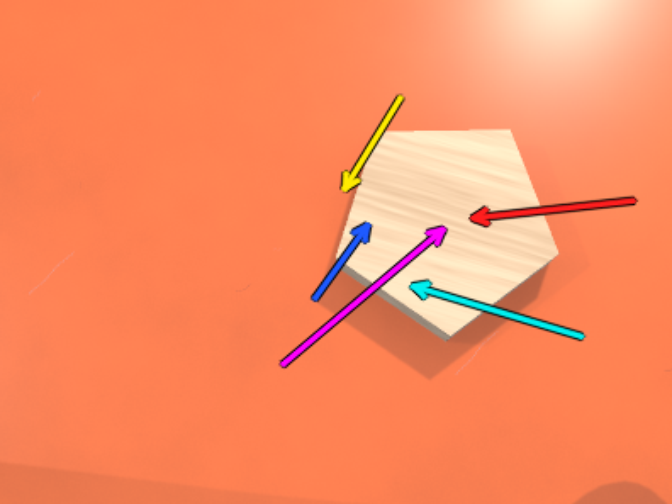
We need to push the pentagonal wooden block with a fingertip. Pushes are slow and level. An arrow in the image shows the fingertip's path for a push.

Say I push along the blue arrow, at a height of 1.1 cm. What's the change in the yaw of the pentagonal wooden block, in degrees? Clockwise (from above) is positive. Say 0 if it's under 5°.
19
